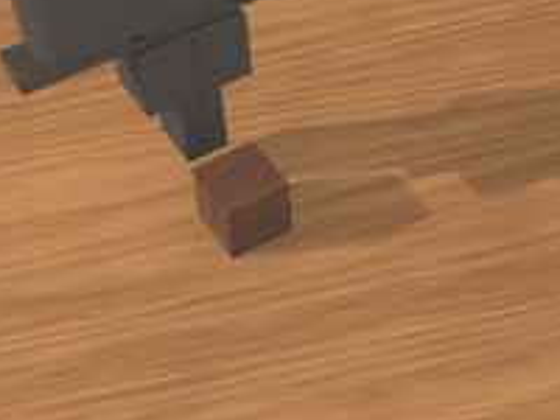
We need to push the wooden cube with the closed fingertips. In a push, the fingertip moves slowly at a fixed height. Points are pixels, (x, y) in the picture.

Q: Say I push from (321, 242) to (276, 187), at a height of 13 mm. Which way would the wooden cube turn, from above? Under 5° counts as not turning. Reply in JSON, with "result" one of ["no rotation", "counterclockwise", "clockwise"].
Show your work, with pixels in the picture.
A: In the picture, it goes mostly up.
The center of mass is at (242, 199).
The push's line passes right of the center of mass.
Pushing up, right of the center of mass, turns it counterclockwise.
Answer: {"result": "counterclockwise"}
